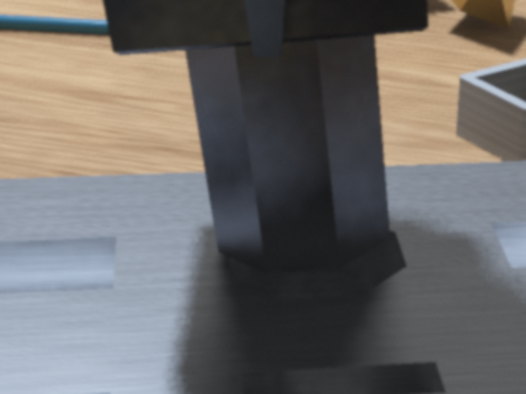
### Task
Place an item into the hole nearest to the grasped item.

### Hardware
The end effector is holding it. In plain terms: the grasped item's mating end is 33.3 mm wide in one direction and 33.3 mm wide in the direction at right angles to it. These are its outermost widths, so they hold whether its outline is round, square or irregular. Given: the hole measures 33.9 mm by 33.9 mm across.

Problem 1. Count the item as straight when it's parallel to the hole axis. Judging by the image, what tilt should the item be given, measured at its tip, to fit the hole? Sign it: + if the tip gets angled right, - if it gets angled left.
-6°

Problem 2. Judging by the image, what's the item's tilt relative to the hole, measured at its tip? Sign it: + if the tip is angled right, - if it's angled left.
6°

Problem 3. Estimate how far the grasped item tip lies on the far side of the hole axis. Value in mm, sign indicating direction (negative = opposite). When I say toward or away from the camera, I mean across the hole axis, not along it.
+4

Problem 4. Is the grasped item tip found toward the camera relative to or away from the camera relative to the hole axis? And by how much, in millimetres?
Away, 4 mm

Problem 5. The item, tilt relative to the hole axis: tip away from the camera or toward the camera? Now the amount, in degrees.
0 degrees
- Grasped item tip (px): (304, 228)
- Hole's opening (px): (315, 252)
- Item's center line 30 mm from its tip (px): (287, 84)
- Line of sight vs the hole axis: 61 degrees
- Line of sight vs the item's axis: 62 degrees
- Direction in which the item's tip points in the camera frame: [0.07, 0.83, 0.56]
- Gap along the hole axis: 3 mm
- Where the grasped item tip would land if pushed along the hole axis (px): (304, 241)
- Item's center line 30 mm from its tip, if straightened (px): (304, 83)
